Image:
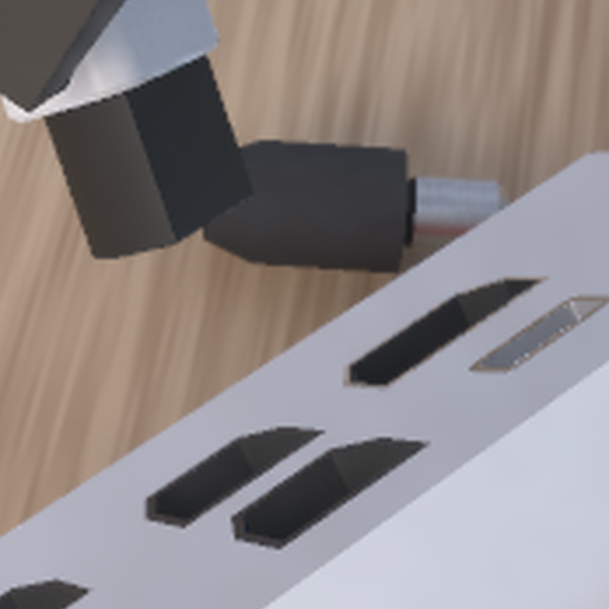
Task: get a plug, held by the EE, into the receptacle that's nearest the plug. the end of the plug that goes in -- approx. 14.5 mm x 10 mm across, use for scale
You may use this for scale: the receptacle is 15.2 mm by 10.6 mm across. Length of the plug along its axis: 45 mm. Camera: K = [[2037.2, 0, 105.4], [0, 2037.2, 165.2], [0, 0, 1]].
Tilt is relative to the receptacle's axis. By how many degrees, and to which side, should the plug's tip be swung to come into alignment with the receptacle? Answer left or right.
7 degrees, right
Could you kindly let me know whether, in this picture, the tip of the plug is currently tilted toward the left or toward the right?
The tip is tilted toward the left.
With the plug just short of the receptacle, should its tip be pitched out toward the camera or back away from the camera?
Back away from the camera
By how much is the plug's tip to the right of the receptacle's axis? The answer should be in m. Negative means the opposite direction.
-0.0018
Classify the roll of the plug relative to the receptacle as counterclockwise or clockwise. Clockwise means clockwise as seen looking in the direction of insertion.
Counterclockwise
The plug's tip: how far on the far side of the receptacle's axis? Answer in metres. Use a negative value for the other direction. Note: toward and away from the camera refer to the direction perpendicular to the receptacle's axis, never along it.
-0.0006
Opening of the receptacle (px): (317, 489)
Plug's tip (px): (169, 231)
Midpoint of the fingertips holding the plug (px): (89, 30)
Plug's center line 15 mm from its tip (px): (112, 66)
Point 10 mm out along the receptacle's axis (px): (269, 390)
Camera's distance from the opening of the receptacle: 18.3 cm
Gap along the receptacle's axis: 0.0268 m
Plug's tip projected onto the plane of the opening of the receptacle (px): (300, 499)
